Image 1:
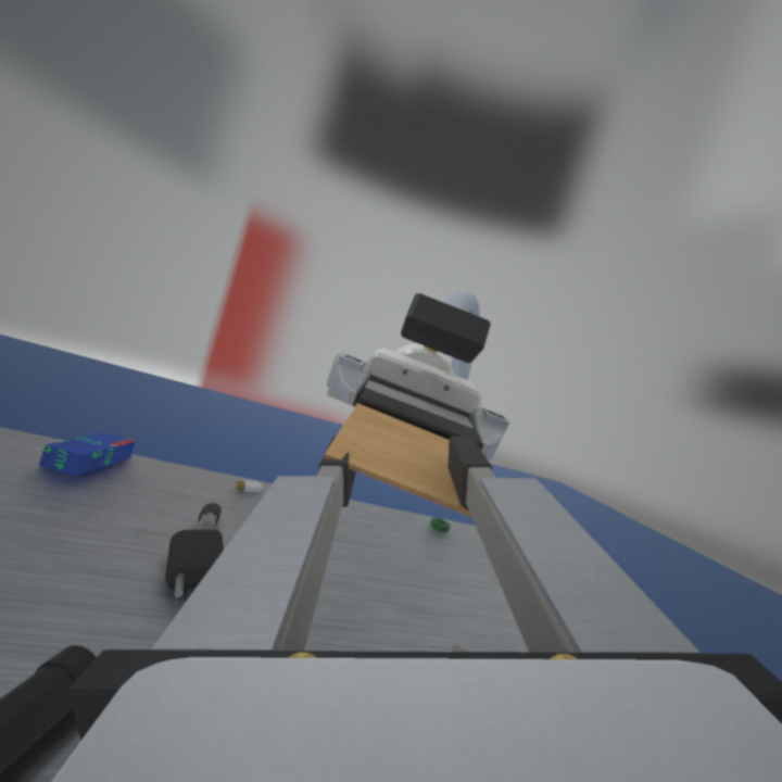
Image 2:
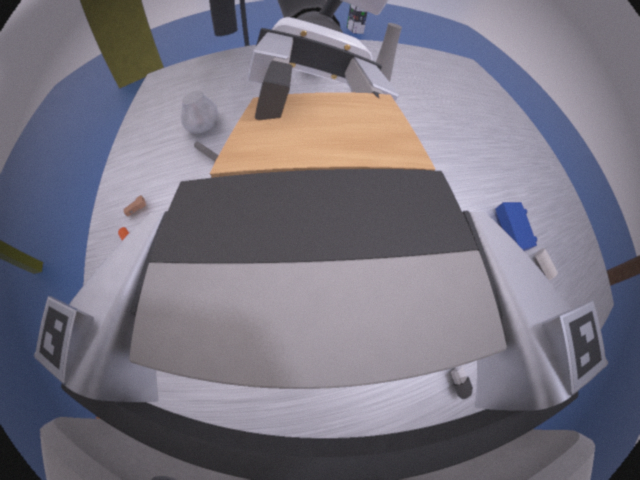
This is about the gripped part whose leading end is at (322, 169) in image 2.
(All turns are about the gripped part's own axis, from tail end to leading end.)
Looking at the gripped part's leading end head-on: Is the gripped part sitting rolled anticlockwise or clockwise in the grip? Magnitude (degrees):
Anticlockwise, 21°
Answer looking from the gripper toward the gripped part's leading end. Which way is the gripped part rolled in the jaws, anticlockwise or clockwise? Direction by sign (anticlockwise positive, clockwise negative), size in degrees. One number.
-21
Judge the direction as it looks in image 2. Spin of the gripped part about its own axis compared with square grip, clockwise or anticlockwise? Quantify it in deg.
Anticlockwise, 21°
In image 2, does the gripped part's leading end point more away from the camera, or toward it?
Toward
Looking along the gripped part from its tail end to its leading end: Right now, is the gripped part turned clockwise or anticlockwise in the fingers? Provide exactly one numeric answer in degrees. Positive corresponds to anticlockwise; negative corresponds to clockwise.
-21
